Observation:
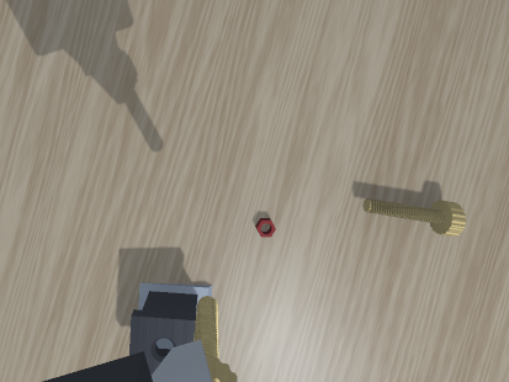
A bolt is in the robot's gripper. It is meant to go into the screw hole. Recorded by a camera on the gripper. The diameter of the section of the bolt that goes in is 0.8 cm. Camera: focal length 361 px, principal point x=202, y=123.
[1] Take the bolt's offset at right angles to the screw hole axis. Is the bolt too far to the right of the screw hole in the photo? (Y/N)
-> Y

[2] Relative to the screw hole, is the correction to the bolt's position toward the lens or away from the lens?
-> Away from the lens

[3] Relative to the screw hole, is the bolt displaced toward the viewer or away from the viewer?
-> Toward the viewer

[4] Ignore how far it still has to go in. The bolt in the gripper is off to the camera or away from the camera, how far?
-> To the camera, 44.4 mm.
